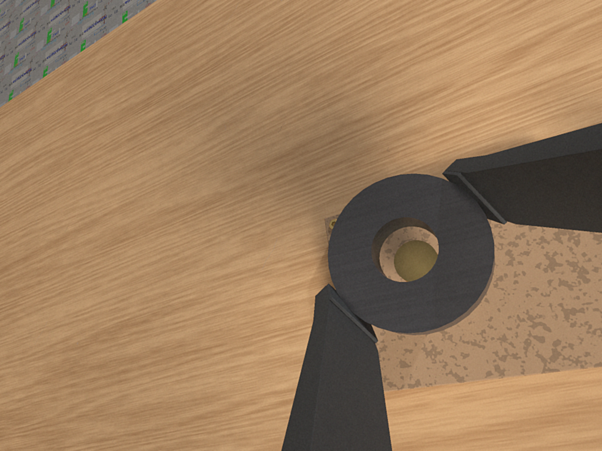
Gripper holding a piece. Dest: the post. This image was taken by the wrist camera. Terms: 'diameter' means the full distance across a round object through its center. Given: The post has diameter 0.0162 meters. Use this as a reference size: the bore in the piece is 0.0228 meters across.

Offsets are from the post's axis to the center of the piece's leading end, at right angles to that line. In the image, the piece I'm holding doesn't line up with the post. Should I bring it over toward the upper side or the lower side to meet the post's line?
lower
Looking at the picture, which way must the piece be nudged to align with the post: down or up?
Down
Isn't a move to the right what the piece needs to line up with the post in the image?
Yes
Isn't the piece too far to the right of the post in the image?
No
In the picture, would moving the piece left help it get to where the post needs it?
No
